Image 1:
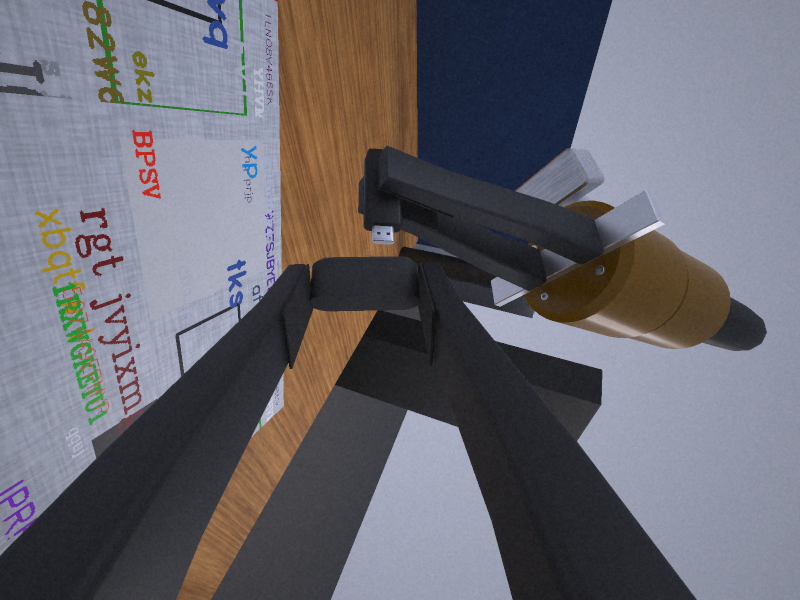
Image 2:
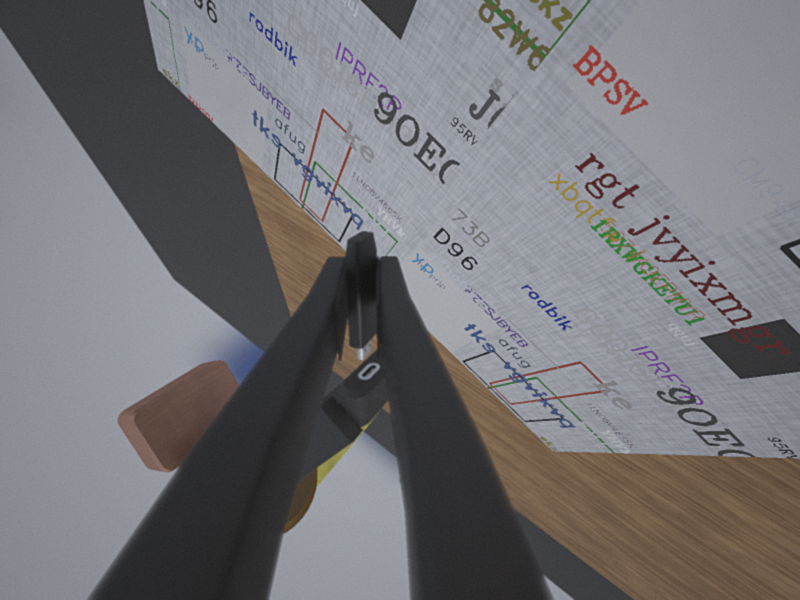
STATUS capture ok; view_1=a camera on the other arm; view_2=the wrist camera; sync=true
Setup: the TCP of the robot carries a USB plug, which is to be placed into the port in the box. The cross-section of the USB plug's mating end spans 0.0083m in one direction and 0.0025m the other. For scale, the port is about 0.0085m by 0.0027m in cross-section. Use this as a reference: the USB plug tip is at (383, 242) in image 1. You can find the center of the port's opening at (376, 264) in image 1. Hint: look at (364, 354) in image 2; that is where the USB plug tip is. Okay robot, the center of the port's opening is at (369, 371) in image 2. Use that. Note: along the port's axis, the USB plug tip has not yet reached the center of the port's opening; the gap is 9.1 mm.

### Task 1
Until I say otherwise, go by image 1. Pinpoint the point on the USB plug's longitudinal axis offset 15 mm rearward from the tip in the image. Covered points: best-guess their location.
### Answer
(382, 210)
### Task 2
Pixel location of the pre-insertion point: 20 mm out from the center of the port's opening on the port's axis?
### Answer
(376, 219)
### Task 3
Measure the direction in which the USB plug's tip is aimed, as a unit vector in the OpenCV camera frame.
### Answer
[0.03, 0.89, -0.45]
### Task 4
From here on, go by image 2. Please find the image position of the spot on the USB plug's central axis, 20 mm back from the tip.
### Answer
(363, 306)
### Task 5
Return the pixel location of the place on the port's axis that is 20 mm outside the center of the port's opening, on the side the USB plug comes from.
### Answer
(368, 326)
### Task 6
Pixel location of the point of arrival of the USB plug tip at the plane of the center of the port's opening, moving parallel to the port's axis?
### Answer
(365, 374)
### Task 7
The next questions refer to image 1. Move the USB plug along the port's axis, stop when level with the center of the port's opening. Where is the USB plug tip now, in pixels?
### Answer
(383, 263)
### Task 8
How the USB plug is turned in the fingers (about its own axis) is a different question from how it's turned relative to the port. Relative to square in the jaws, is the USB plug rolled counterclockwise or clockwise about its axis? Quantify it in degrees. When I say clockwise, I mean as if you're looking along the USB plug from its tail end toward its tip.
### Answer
24° clockwise
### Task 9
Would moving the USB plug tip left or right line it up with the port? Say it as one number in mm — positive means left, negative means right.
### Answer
2.5
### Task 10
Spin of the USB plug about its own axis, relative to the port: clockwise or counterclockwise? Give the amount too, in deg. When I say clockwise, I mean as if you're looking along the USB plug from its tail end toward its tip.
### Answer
7° counterclockwise
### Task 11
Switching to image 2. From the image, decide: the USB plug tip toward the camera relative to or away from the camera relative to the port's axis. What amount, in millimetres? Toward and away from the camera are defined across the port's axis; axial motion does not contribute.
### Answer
1.9 mm toward
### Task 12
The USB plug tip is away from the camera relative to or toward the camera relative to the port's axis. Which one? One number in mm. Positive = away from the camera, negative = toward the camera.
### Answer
-1.9
